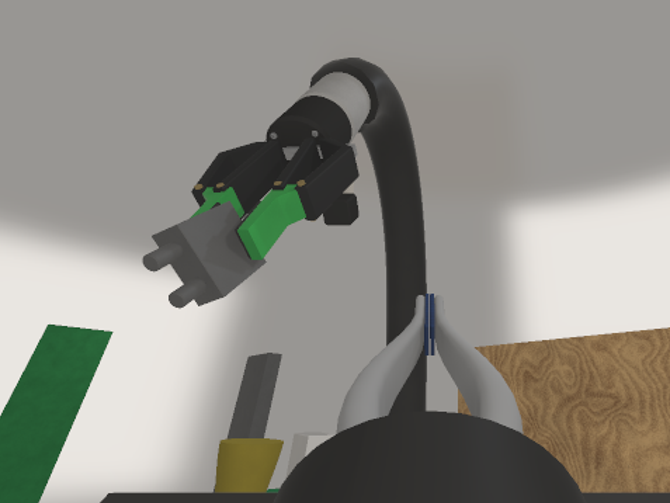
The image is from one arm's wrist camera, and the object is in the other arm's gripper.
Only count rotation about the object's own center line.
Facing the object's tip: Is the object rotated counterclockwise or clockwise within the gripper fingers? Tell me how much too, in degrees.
20° counterclockwise

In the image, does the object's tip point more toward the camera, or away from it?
toward
